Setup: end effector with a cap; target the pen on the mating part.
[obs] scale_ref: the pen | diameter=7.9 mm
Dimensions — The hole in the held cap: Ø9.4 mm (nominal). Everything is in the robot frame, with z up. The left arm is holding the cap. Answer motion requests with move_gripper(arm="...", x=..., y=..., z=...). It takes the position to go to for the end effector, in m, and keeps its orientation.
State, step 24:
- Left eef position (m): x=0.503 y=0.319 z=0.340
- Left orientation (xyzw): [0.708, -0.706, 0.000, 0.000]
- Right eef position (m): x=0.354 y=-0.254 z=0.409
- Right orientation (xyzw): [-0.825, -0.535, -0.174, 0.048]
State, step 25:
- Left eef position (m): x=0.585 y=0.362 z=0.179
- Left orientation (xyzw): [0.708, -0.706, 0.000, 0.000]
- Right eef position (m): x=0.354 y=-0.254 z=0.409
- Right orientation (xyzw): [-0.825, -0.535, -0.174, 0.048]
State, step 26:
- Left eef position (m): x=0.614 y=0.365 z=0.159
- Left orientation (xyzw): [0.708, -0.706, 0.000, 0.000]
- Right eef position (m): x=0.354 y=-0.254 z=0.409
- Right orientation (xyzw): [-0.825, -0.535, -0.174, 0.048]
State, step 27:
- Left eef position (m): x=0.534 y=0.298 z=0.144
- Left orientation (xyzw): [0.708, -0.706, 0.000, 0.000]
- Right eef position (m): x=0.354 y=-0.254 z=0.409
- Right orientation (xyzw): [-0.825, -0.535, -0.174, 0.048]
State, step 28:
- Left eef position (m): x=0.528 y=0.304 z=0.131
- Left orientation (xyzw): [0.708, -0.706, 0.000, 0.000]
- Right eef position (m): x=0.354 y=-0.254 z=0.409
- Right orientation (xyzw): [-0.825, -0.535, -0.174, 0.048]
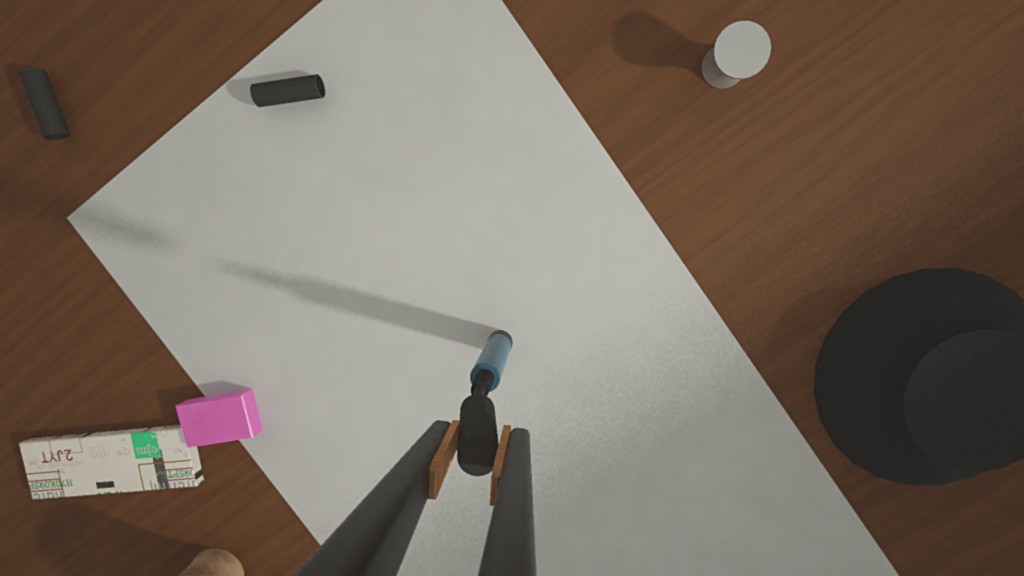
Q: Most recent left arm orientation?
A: [0.708, -0.706, 0.000, 0.000]
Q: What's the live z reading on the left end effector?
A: 0.131
